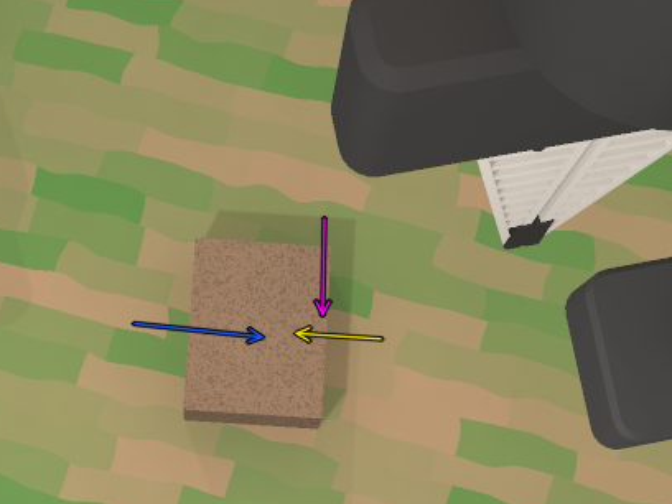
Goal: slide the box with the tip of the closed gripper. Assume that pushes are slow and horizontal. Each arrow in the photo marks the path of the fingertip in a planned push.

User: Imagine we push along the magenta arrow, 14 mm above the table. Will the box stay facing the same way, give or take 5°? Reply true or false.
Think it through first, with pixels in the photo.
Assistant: The push goes from [324, 218] to [322, 314].
In the photo, it goes mostly down.
The center of mass is at [257, 334].
The push's line passes right of the center of mass.
Pushing down, right of the center of mass, turns it clockwise.
Answer: false
